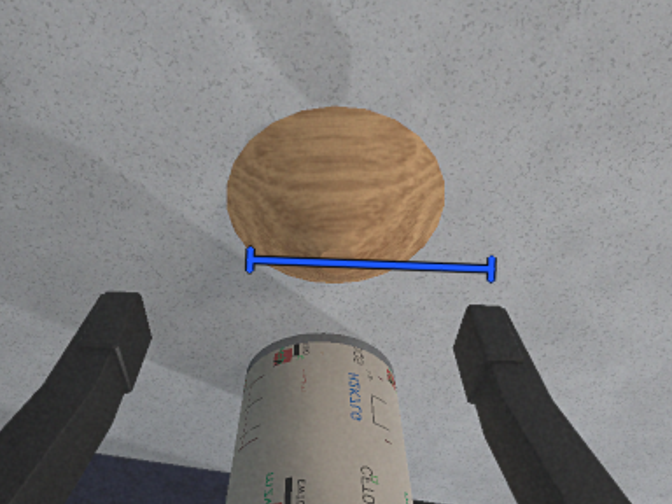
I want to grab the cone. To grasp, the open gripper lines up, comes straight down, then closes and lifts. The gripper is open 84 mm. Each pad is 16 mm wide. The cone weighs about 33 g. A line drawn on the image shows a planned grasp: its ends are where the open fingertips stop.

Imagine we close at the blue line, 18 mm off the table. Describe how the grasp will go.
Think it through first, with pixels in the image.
Open fingertips: (250, 259) and (491, 269)
Way in: clear.
The fingers overlap it by 10 mm from their tips.
They meet a corner or a slope.
That's too steep for friction to hold.
Answer: It slips out of the fingers as they lift.
